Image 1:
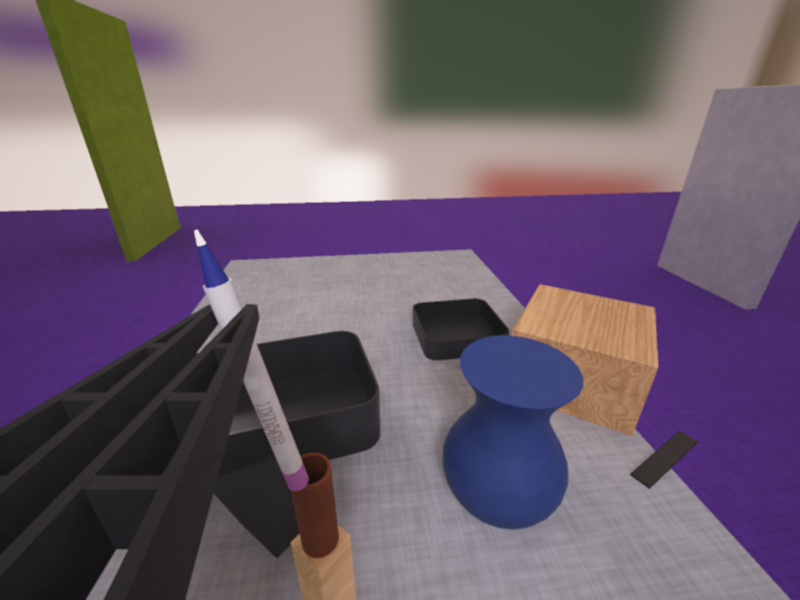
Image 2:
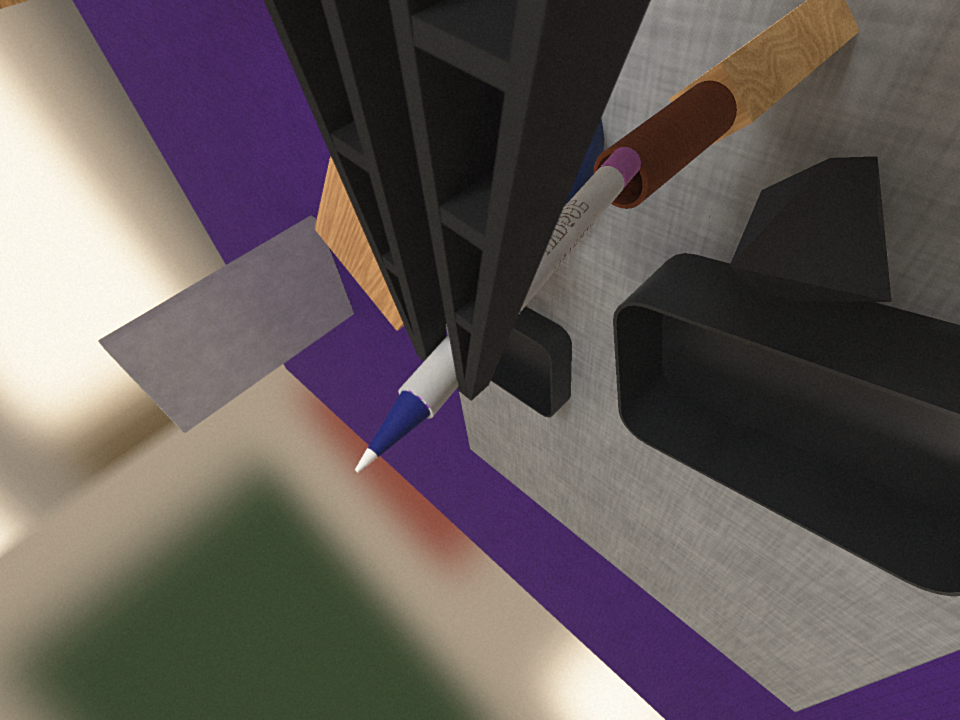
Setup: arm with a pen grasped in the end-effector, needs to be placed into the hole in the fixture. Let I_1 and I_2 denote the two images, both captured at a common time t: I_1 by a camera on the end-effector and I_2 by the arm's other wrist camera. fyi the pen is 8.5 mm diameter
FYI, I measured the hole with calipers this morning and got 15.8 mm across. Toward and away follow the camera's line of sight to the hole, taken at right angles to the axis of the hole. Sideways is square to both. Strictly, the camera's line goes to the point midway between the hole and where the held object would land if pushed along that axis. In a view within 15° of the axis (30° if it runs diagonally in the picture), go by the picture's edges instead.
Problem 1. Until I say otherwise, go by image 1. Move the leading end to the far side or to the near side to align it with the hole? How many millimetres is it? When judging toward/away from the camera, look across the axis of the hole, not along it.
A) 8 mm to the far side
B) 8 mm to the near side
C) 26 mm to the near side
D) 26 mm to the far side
A
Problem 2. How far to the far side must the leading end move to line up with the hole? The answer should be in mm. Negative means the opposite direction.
8
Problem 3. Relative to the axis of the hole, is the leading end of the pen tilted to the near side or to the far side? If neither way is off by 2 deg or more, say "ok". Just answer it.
near side
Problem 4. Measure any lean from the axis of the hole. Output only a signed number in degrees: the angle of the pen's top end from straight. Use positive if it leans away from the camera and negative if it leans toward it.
4
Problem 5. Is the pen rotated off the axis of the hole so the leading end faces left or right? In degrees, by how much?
right, 8 deg
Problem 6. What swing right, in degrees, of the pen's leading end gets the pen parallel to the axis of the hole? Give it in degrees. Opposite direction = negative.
-8
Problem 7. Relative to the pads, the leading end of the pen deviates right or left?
right
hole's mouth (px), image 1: (309, 469)
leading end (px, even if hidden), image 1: (299, 483)
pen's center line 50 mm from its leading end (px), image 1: (261, 391)
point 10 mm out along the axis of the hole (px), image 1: (307, 453)
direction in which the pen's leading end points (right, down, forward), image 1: [0.16, 0.89, 0.44]
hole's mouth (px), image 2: (619, 180)
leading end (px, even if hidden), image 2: (627, 159)
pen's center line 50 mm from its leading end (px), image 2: (533, 268)
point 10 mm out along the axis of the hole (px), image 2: (598, 196)
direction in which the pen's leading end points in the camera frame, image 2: [0.57, -0.68, 0.46]
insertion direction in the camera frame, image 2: [0.69, -0.59, 0.41]
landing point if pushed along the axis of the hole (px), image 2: (632, 155)
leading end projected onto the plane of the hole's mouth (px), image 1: (299, 487)
